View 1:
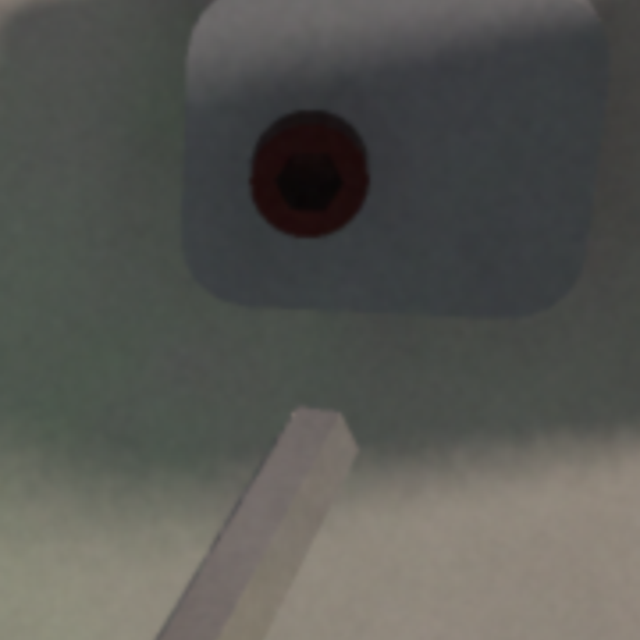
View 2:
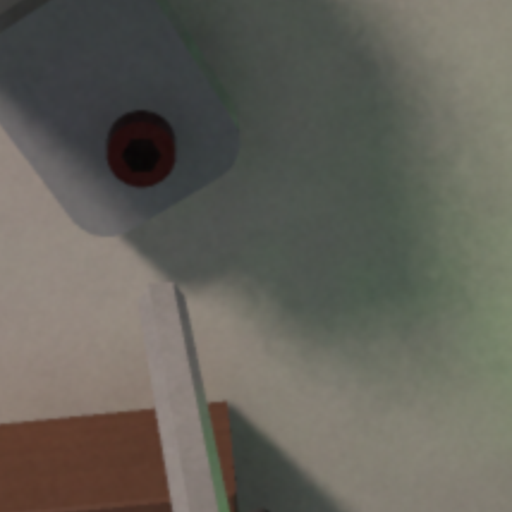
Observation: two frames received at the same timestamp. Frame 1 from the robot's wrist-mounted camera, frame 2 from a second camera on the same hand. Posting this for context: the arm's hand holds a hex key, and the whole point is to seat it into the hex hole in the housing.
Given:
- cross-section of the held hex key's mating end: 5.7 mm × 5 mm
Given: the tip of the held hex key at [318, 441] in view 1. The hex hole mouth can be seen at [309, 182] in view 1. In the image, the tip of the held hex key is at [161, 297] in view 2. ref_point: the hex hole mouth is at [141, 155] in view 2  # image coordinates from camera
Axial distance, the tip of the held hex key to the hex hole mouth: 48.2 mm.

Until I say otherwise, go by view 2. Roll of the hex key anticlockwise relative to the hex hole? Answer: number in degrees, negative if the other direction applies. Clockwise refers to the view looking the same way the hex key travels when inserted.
0

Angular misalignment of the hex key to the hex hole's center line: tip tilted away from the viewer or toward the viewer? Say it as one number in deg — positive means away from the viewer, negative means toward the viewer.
-10

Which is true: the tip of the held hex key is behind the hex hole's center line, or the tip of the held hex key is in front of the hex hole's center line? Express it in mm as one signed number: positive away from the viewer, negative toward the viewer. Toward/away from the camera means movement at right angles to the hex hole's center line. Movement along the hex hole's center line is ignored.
-2.8

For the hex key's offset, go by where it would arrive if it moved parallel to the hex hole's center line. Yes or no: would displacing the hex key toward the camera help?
No

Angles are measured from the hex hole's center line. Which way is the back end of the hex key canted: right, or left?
It's canted right.
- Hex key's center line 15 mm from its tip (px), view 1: [267, 534]
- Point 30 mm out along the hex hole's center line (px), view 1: [305, 300]
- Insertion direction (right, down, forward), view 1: [0.14, -0.44, 0.89]
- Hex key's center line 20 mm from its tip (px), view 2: [182, 412]
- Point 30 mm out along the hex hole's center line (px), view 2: [142, 248]
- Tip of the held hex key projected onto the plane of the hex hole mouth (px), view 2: [156, 137]
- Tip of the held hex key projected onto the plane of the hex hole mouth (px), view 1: [320, 219]
